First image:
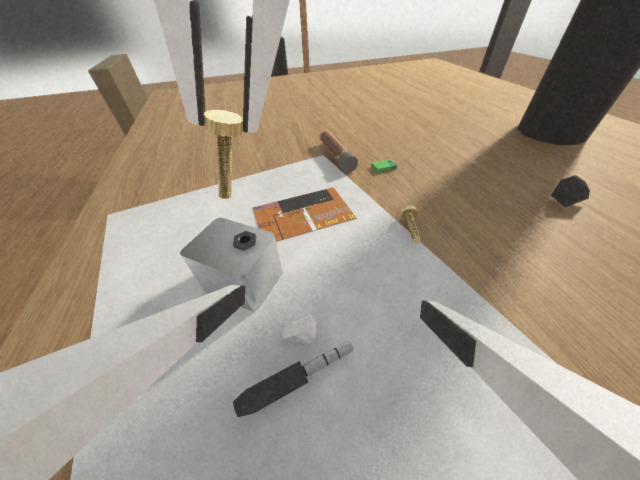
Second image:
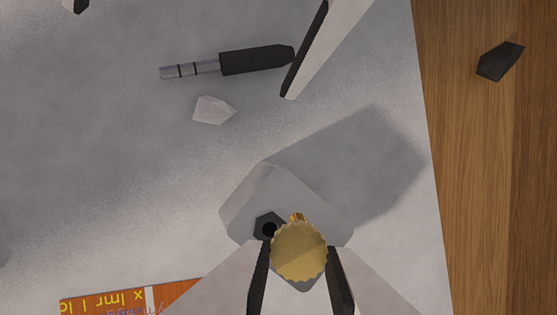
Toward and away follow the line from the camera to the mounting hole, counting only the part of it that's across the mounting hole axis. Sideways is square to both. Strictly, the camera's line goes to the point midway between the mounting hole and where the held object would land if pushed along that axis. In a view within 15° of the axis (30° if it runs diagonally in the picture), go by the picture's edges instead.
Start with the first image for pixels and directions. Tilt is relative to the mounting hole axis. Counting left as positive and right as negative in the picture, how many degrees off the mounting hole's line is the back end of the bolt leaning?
-16°
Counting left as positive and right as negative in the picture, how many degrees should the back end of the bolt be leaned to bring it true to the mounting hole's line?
16°
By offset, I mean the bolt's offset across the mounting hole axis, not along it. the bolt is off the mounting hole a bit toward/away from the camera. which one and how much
toward, 12.9 mm
